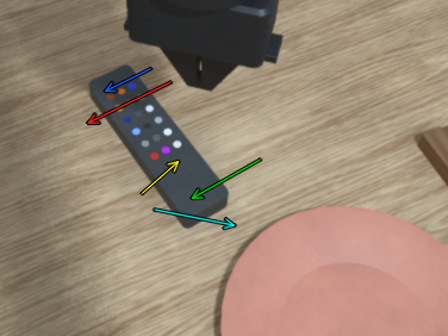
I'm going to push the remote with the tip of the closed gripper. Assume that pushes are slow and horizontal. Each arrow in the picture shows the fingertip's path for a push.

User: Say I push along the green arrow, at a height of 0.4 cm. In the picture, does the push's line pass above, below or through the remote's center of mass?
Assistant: Below it

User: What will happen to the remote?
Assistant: It slides, and turns clockwise by about 20° (seen from above).
